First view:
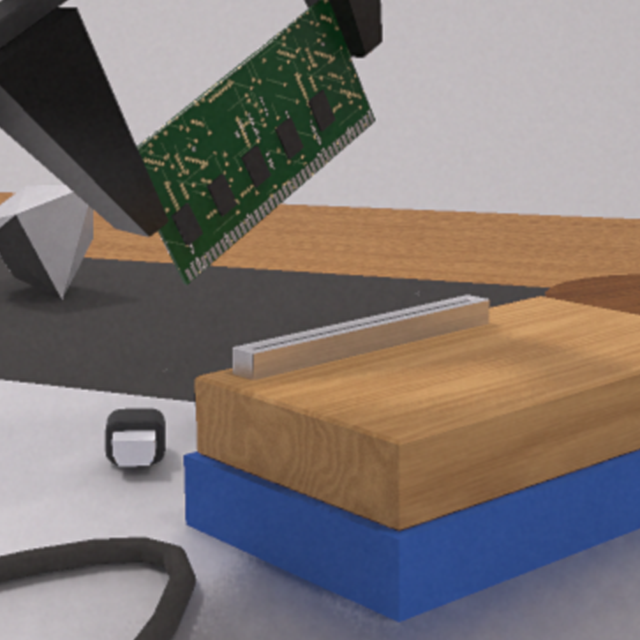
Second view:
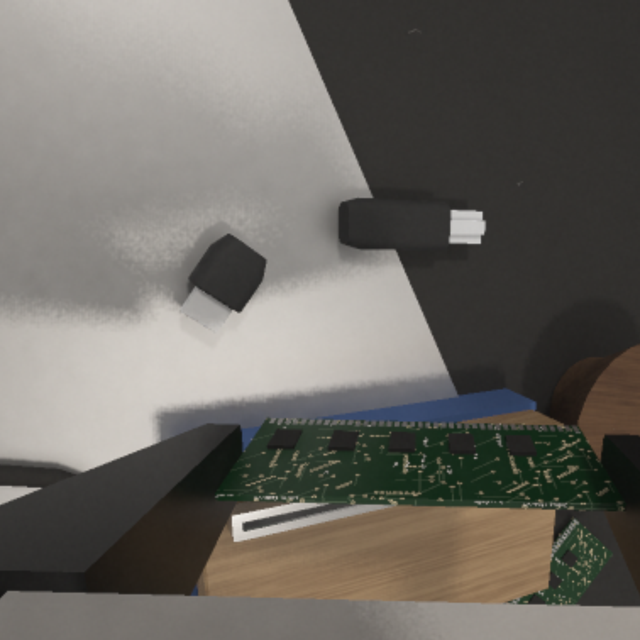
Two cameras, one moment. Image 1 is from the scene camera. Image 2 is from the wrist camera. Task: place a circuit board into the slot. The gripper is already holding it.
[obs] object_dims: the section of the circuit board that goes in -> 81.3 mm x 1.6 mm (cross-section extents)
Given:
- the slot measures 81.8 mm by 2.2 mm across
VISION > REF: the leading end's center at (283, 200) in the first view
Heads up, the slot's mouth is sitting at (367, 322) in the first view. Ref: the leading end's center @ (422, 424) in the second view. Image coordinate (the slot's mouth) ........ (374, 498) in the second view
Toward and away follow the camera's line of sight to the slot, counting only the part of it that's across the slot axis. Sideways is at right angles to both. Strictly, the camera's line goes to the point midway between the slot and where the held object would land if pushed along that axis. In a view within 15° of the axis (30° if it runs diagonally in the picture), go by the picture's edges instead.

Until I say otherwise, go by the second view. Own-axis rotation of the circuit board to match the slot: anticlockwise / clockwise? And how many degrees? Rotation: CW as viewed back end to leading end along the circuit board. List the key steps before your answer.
Across its leading end, its midline runs from (274, 420) to (571, 428)
Matched to the slot, that would run from (274, 420) to (571, 428)
So it's rolled about 0°
Answer: 0°
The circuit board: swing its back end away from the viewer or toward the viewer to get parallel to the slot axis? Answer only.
away
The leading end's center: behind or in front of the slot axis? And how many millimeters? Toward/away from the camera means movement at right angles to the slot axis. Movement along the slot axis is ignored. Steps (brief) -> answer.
The second view: leading end at (422, 424), slot at (374, 498)
The first view: leading end at (283, 200), slot at (367, 322)
Let g be the gap along the axis, d the offset away from the second view's camera, and s the offset downward in the second view
s ≈ -25.1 mm
In the second view it looks -4.7 mm out along the axis: 0.58 g + 0.81 d + 0.09 s = -4.7
In the first view it looks 35.1 mm out along the axis: 0.97 g - 0.01 d - 0.23 s = 35.1
Solving: g = 30.0 mm, d = -24.5 mm
Answer: 24.5 mm in front
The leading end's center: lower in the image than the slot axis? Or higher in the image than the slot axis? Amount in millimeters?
25.1 mm higher
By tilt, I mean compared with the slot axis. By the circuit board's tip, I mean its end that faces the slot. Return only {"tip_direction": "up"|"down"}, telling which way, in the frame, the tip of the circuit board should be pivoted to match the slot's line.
{"tip_direction": "down"}
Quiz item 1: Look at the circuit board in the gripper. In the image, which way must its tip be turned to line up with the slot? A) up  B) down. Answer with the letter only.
B
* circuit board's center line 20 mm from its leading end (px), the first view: (257, 141)
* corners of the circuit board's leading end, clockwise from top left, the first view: (188, 280), (368, 124), (372, 124), (192, 281)
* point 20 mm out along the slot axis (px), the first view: (367, 249)
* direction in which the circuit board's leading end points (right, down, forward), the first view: [0.41, 0.77, 0.48]
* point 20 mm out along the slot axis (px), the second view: (402, 526)
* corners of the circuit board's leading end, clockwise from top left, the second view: (274, 417), (571, 425), (570, 431), (274, 423)
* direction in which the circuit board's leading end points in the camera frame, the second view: [0.01, -0.33, 0.94]
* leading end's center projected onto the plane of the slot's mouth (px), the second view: (376, 393)
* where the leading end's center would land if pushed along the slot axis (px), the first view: (285, 301)
